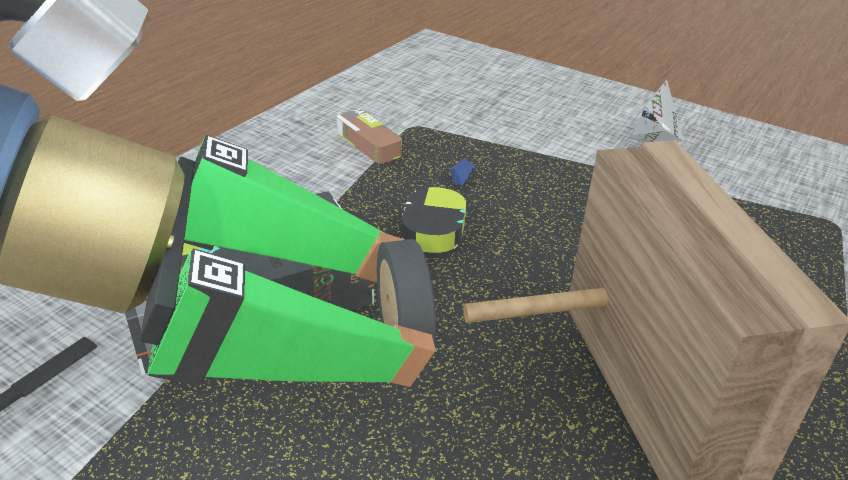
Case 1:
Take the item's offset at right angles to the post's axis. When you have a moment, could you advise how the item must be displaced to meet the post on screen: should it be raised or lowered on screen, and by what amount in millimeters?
Lowered, 7.3 mm
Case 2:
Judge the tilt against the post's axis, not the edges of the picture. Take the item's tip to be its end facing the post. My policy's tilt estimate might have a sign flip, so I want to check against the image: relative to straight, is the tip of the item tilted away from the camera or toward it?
The tip is tilted away from the camera.
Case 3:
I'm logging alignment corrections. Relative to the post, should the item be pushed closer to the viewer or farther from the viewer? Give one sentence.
It should be pushed farther from the viewer.
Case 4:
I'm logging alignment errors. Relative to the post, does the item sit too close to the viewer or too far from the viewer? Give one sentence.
It sits too close to the viewer.
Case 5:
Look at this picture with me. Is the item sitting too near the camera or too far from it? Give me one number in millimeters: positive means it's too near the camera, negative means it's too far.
+6.7 mm
